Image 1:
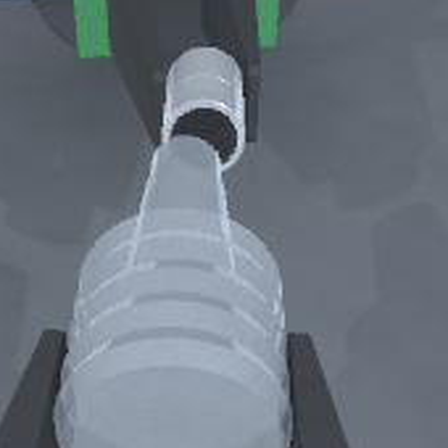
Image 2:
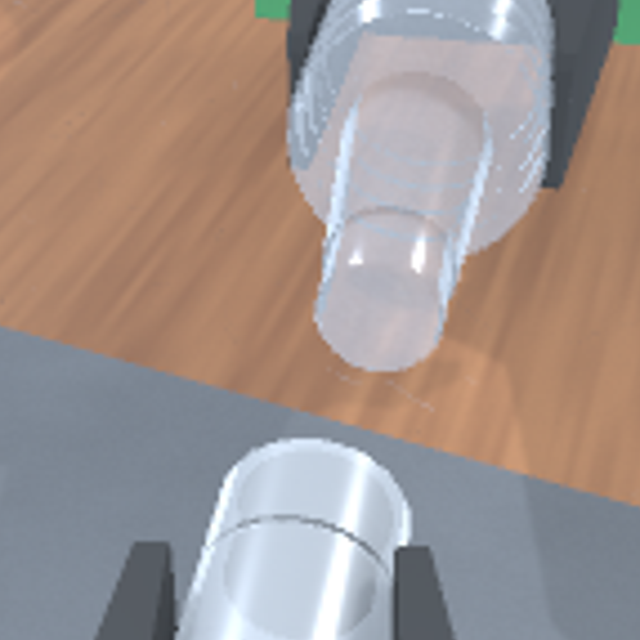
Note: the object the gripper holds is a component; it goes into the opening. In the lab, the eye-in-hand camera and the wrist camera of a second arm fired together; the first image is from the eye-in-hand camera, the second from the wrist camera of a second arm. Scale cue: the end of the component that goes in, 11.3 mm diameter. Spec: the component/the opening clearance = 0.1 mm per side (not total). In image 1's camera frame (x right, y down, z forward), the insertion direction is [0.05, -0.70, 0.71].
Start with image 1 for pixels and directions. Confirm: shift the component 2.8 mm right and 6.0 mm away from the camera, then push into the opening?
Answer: Yes. It's already straight, so go ahead.
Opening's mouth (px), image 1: [203, 140]
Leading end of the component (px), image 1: [186, 166]
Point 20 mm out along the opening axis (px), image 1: [202, 197]
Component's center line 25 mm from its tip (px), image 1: [181, 254]
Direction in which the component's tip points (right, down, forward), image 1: [0.05, -0.70, 0.72]
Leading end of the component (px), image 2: [378, 319]
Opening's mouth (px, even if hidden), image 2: [315, 514]
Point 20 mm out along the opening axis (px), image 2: [347, 376]
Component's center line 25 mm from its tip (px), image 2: [407, 187]
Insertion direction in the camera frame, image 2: [-0.13, 0.68, -0.73]
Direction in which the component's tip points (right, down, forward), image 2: [-0.13, 0.68, -0.72]
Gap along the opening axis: 20.2 mm
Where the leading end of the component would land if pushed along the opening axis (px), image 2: [349, 456]
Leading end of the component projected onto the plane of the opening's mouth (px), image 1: [188, 109]
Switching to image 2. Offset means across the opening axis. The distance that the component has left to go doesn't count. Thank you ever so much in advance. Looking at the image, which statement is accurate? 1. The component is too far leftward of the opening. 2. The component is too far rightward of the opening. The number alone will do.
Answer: 2
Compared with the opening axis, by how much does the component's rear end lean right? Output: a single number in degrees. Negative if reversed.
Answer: 0
